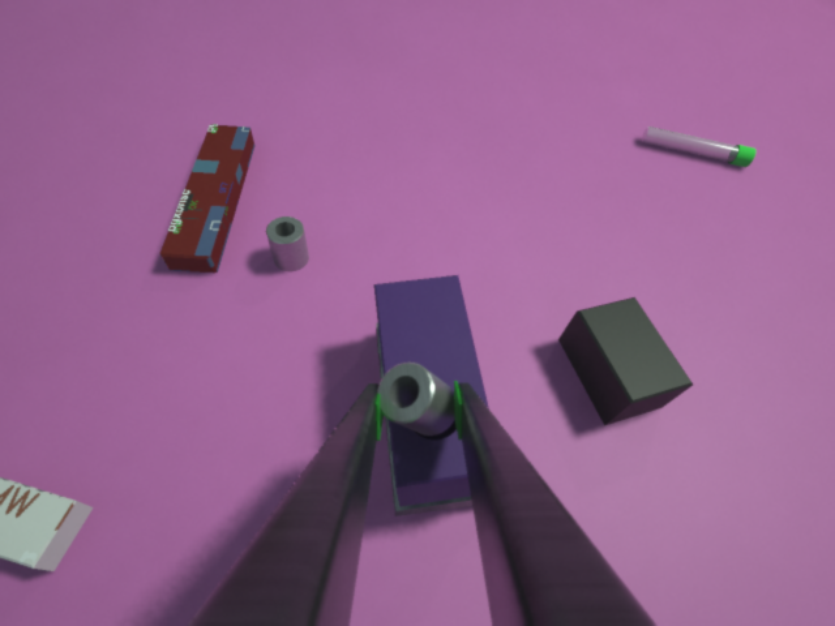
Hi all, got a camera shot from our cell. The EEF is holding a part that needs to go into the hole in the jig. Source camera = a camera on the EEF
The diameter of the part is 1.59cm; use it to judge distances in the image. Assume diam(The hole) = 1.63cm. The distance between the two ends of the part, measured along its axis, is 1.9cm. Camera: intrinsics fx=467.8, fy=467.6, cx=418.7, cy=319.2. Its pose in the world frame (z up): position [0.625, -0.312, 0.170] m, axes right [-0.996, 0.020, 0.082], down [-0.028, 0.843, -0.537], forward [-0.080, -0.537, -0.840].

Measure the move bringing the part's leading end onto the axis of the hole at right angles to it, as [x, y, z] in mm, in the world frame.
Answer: [-0.9, -0.1, 0.1]
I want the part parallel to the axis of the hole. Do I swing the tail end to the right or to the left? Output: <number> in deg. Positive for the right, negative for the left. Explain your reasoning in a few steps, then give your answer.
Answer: Leading end at (431, 407)
10 mm back along its center line: (417, 399)
If it were straight, that would be at (432, 393)
The difference has a component of 14.0 px to the left
At about 3.7 px/mm, that's 14.0 / 3.7 = 3.8 mm
Its tail end leans asin(3.8 / 10) = 22° that way, so its leading end points to the right
=> 22
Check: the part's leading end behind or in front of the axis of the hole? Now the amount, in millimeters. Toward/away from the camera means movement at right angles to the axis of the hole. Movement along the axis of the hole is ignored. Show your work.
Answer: Leading end at (431, 407), hole at (434, 413)
Gap along the axis ≈ 4.9 mm
Pushed straight in, it lands at (431, 413)
Its miss has a component of 0.6 px toward the viewer
Scale that way ≈ 3.21 px/mm
Offset = 0.6 / 3.21 = 0.2 mm
=> in front, 0.2 mm
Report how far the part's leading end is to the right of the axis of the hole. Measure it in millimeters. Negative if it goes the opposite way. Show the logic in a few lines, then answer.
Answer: Leading end at (431, 407), hole at (434, 413)
Gap along the axis ≈ 4.9 mm
Pushed straight in, it lands at (431, 413)
Its miss has a component of 2.9 px to the left
Scale that way ≈ 3.37 px/mm
Offset = 2.9 / 3.37 = 0.9 mm
=> -0.9
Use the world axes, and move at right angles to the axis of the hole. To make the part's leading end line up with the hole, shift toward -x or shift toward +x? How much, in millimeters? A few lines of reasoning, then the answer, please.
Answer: Move to the right ≈ 0.9 mm, along [-0.99, 0.10, 0.08]
Move away from the viewer ≈ 0.2 mm, along [-0.10, -1.00, 0.02]
x: 0.9 × -0.99 + 0.2 × -0.1 = -0.9 mm
=> -x, 0.9 mm
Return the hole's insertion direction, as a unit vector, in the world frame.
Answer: [-0.08, -0.01, -1.00]
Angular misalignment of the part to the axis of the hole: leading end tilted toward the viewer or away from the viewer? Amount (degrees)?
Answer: away, 10 degrees
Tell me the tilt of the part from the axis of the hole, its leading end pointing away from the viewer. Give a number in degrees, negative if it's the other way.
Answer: 10
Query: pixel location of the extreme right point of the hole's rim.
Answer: (461, 415)
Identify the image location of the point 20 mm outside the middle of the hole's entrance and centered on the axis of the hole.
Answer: (436, 385)
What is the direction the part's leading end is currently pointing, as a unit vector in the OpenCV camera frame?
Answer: [0.39, 0.37, 0.84]
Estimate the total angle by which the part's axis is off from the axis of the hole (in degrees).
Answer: 24 degrees
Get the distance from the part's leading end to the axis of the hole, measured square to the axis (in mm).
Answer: 0.9 mm
